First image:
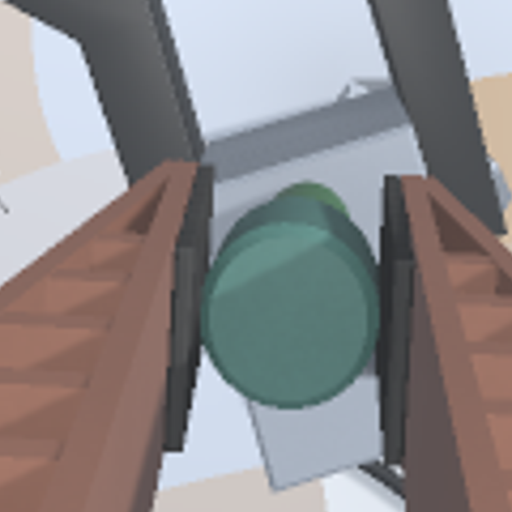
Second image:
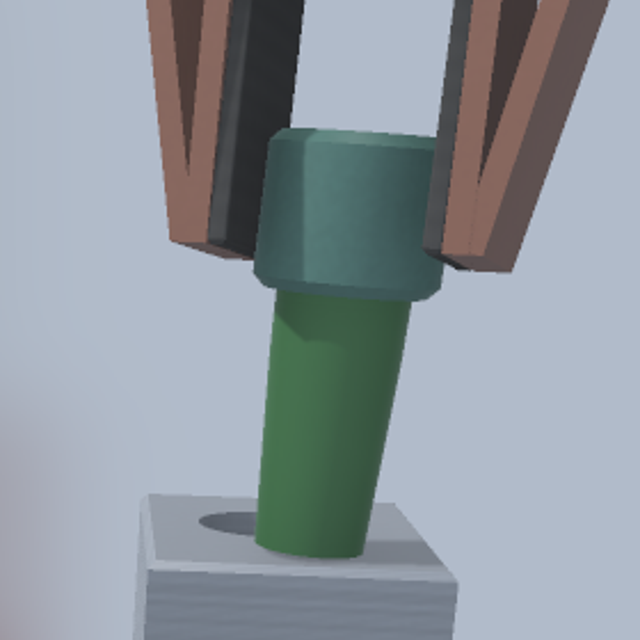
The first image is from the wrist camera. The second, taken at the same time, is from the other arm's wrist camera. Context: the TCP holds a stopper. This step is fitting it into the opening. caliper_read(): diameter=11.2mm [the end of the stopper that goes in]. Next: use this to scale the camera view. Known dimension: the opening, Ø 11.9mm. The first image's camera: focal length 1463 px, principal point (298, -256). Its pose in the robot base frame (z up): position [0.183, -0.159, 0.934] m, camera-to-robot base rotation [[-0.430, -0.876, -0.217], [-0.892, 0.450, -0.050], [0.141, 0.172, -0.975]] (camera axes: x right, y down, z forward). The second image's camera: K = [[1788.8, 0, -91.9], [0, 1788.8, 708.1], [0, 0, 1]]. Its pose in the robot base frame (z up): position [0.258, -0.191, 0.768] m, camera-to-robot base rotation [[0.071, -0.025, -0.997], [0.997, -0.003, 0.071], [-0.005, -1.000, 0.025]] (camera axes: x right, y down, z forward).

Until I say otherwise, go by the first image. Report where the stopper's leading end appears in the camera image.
(307, 226)
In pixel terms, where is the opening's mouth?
(365, 320)
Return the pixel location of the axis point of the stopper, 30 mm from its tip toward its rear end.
(291, 302)
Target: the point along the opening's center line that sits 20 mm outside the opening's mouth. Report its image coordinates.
(374, 377)
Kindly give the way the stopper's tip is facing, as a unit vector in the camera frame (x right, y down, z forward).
[0.05, 0.10, 0.99]
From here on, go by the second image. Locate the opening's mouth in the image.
(261, 524)
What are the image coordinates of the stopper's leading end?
(308, 546)
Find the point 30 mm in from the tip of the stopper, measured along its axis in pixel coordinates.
(357, 196)
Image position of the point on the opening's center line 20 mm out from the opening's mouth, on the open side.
(278, 309)
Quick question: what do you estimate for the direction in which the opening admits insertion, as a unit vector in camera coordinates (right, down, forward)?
[-0.02, 0.95, 0.30]
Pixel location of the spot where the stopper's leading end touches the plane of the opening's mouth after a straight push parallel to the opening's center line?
(308, 551)
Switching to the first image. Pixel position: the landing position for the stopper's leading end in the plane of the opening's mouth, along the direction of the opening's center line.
(307, 225)
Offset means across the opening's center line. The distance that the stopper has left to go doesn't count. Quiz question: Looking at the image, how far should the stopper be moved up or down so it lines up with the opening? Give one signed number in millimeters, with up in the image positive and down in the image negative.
-10 mm
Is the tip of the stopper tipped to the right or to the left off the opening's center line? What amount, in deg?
right, 3°
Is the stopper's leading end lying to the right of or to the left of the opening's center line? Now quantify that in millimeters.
left, 6 mm
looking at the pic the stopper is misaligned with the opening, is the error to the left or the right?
to the left
